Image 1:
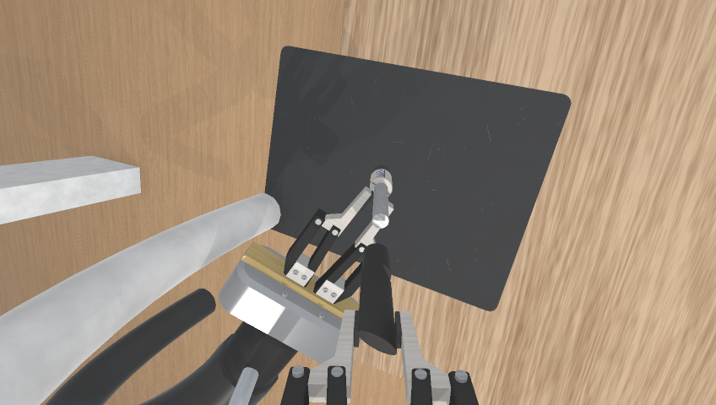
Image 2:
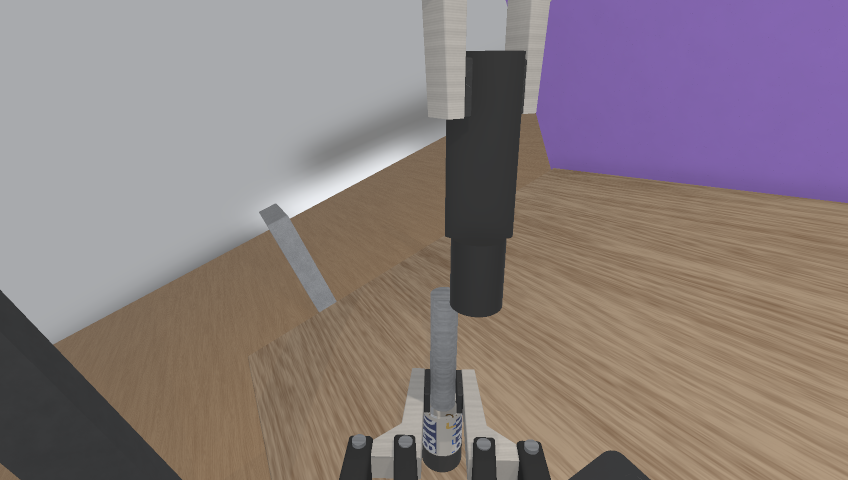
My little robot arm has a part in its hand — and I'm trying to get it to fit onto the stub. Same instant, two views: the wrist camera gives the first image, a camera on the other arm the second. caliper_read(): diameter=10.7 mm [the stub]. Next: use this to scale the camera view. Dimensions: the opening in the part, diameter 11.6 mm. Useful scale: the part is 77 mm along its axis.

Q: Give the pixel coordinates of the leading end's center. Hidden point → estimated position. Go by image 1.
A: (375, 254)
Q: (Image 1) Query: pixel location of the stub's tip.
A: (380, 221)
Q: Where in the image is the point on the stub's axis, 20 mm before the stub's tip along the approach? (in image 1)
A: (380, 236)
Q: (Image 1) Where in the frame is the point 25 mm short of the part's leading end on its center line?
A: (376, 276)
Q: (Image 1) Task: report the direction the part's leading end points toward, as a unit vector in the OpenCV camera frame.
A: [0.05, -0.36, 0.93]
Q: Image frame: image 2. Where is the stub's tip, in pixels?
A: (444, 294)
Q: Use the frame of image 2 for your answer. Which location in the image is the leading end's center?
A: (475, 304)
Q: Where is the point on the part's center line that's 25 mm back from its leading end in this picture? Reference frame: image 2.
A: (478, 233)
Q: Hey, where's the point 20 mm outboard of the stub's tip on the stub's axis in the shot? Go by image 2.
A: (445, 246)
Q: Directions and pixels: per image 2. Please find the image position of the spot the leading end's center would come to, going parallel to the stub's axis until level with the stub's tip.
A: (474, 322)
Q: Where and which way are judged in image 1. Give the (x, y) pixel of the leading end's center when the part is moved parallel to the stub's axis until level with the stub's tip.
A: (376, 248)
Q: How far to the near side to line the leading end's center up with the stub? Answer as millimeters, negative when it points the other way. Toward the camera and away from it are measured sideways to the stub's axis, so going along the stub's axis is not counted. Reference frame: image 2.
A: -18
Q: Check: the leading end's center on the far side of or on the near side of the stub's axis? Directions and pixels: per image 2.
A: Near side
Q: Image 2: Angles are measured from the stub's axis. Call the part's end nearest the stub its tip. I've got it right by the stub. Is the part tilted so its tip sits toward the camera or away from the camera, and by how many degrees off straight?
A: Tip toward the camera, 3°
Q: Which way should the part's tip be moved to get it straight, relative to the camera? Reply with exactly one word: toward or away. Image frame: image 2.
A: away
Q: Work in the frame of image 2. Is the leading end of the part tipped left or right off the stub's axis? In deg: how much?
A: 0°
